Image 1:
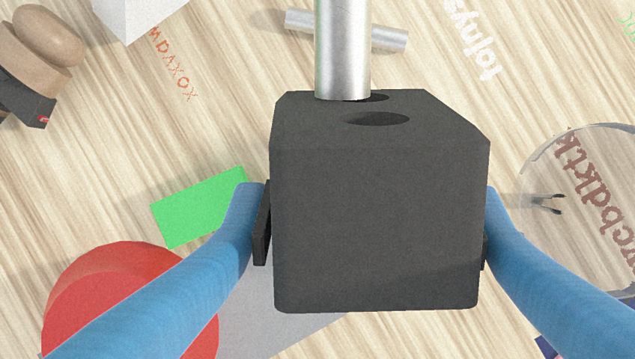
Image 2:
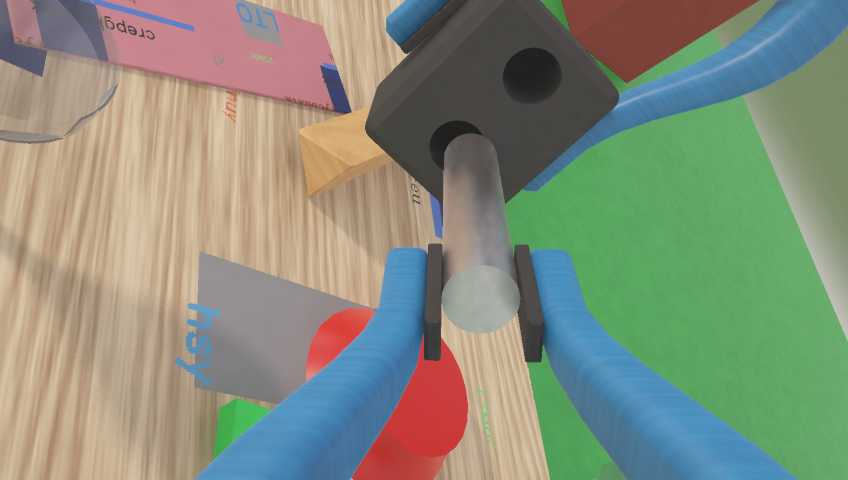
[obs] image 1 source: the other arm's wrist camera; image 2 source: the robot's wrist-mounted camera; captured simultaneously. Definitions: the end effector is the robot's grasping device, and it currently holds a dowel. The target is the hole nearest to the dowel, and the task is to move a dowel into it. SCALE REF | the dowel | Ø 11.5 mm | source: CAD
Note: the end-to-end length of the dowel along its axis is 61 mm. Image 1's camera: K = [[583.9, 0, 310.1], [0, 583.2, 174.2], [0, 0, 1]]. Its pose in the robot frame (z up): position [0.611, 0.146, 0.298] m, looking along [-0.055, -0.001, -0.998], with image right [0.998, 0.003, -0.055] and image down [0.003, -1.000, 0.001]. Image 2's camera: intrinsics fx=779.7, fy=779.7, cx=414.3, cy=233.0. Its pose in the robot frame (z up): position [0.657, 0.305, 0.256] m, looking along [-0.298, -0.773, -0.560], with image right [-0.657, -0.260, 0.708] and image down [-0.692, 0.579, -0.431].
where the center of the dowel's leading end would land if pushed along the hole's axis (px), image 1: x=342, y=97
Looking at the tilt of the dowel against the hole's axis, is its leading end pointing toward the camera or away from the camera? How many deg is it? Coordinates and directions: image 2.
0 degrees
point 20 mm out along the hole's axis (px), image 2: x=458, y=181
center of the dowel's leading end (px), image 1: x=342, y=95
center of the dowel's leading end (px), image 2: x=470, y=158
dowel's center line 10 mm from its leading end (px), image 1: x=342, y=46
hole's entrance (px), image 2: x=457, y=147
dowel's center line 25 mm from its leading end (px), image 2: x=473, y=204
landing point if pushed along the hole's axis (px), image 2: x=470, y=158
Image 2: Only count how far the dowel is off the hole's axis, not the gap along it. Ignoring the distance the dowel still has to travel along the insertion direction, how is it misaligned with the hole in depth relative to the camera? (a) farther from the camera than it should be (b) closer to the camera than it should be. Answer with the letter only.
a
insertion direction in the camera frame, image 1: [0.01, 0.96, 0.30]
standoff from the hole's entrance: 0.5 mm
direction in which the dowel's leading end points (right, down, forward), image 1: [0.01, 0.96, 0.30]
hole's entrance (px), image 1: x=360, y=97
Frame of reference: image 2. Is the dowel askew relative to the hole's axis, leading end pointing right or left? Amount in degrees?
0 degrees
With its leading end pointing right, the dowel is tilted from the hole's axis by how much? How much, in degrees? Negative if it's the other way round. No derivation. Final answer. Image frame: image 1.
0
